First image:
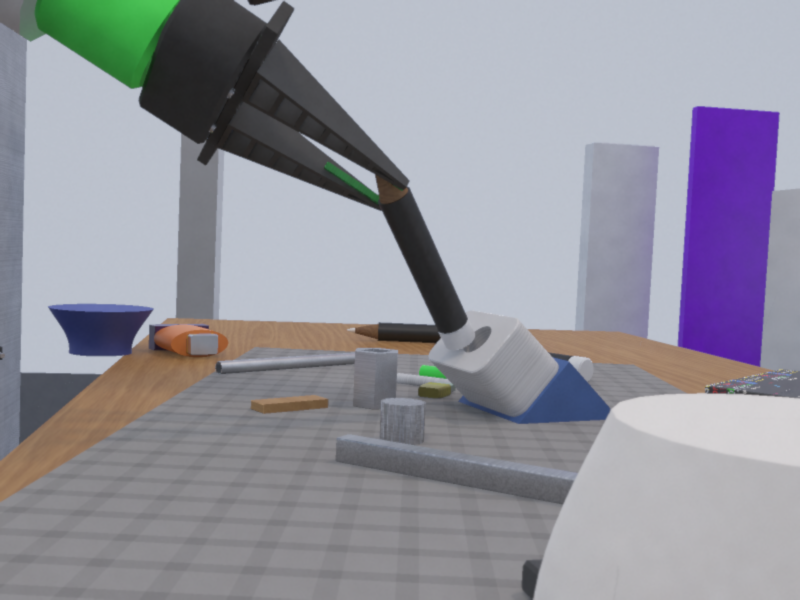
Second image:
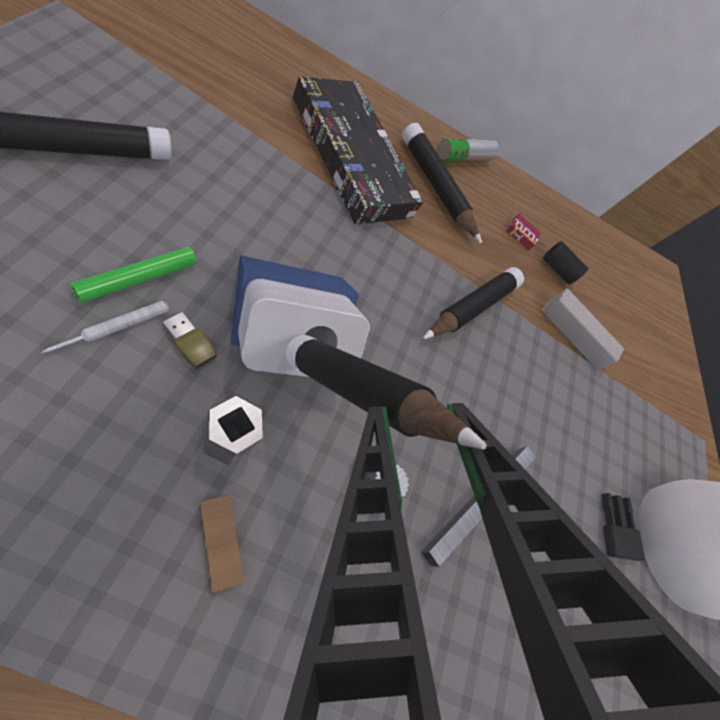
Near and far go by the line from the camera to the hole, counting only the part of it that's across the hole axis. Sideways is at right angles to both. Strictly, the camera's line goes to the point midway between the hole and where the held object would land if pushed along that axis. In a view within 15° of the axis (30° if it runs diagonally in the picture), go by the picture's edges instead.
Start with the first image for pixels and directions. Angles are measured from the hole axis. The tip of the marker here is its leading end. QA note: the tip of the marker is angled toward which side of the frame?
Left
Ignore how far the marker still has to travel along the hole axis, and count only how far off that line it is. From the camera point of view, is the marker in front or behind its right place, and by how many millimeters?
Behind, 7 mm
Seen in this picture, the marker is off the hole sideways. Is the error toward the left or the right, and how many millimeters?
Toward the left, 7 mm
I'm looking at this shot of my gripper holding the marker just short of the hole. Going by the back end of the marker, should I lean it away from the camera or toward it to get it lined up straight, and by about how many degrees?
Away from the camera, 7°
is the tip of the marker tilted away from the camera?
yes
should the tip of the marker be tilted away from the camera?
no
